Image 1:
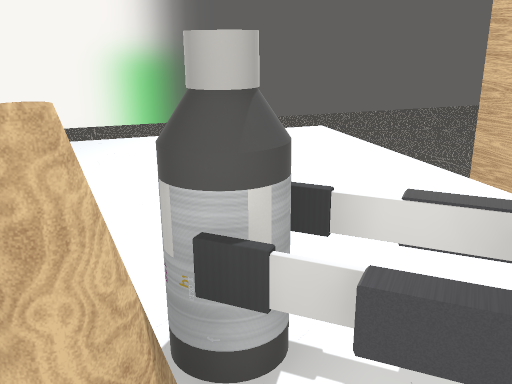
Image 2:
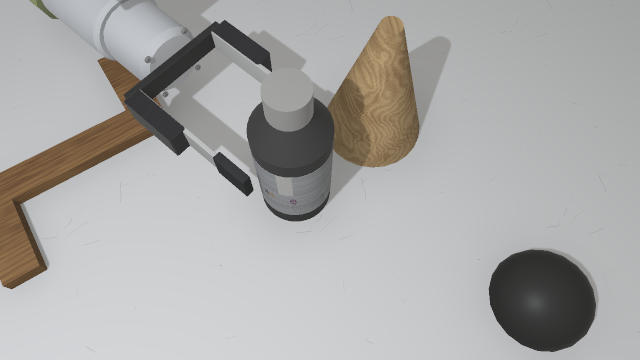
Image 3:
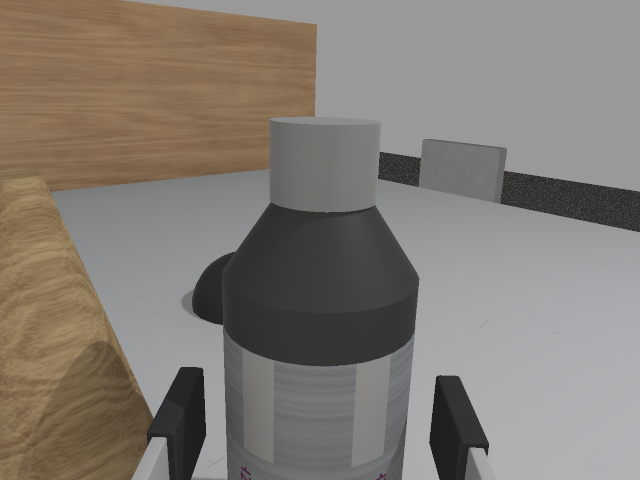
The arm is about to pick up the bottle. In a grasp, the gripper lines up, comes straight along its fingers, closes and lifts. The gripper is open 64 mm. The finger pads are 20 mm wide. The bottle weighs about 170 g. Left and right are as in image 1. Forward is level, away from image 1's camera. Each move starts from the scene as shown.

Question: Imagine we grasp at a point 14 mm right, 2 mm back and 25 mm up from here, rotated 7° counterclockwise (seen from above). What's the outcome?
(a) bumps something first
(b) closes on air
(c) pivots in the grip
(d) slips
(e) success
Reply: d

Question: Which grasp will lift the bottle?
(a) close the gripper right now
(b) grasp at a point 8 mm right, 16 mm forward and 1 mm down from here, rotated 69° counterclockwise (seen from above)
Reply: (a)

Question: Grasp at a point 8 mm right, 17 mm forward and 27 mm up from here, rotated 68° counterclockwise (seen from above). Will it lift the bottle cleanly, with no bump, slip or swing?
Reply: No.

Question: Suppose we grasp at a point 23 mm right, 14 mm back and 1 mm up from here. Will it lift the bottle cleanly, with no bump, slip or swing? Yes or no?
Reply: No

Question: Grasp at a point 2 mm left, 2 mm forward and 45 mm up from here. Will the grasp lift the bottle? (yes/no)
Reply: yes

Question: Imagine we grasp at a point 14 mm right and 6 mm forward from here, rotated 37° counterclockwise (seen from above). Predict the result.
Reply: It slips out as the fingers close.

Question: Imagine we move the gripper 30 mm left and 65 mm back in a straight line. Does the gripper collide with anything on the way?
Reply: Yes.

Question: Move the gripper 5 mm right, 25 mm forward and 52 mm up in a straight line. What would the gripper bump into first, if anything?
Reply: The bottle
